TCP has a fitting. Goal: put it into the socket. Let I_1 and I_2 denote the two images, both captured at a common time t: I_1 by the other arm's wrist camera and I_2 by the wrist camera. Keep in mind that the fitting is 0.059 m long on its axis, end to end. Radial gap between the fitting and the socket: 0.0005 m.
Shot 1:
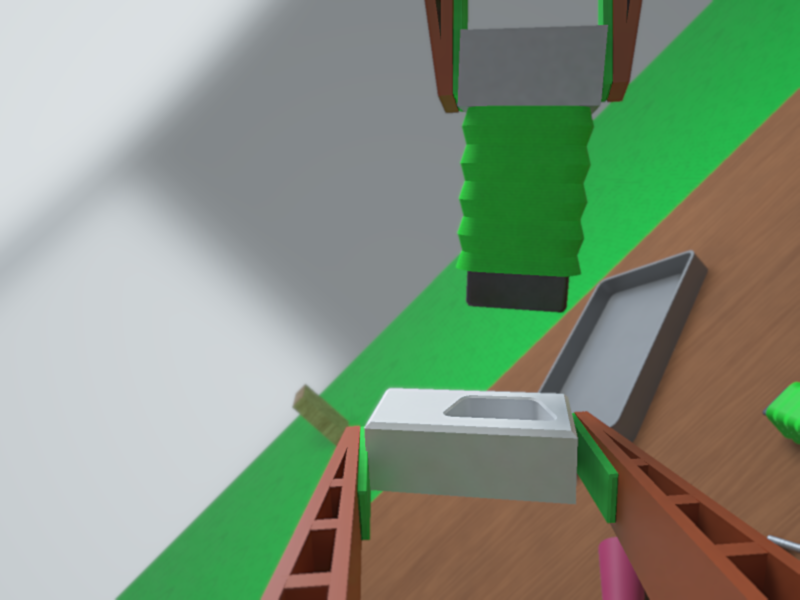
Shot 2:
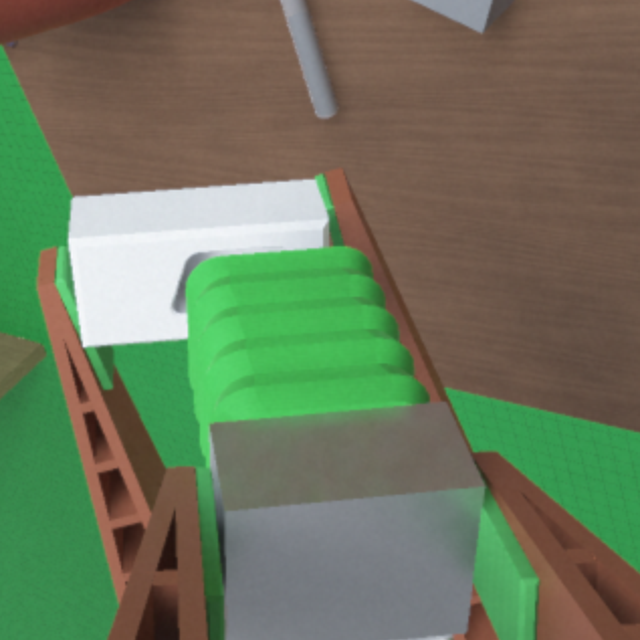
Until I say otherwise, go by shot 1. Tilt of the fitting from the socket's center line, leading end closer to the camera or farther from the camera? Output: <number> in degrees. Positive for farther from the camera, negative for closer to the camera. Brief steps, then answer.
If it were straight, the fitting would be seen about 77° from end-on
It's seen about 77° from end-on
Its back end leans 77 - 77 = 0°
So: 0
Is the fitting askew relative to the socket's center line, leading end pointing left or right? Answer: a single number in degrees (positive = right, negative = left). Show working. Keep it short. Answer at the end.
Leading end at (515, 304)
50 mm back along its center line: (530, 83)
If it were straight, that would be at (516, 84)
The difference has a component of 13.8 px right
At about 4.64 px/mm, that's 13.8 / 4.64 = 3.0 mm
Its back end leans asin(3.0 / 50) = 3° that way, so its leading end points left
So: -3
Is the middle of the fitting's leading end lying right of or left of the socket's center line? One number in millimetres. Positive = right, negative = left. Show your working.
Leading end at (515, 304), socket at (499, 406)
Gap along the axis ≈ 21.5 mm
Pushed straight in, it lands at (515, 389)
Its miss has a component of 16.3 px right
Scale that way ≈ 4.28 px/mm
Offset = 16.3 / 4.28 = 3.8 mm
So: +3.8
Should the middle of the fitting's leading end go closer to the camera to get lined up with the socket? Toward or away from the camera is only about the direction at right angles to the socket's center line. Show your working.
Shot 1: leading end at (515, 304), socket at (499, 406)
Shot 2: leading end at (269, 292), socket at (239, 281)
Let g be the gap along the axis, d the offset away from shot 1's camera, and s the offset to the right in shot 1
s ≈ 3.8 mm
In shot 1 it looks 24.2 mm out along the axis: 0.92 g + 0.38 d - 0.01 s = 24.2
In shot 2 it looks 2.3 mm out along the axis: 0.54 g - 0.84 d + 0.05 s = 2.3
Solving: g = 21.6 mm, d = 11.4 mm
So: Yes
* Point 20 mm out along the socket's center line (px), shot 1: (499, 322)
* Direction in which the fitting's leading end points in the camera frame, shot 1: [-0.02, 0.98, 0.22]
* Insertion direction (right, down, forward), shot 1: [0.04, 0.98, 0.21]
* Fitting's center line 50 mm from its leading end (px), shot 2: (335, 519)
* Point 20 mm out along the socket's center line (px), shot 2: (248, 348)
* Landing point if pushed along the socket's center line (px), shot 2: (257, 223)
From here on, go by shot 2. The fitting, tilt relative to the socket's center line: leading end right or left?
Left
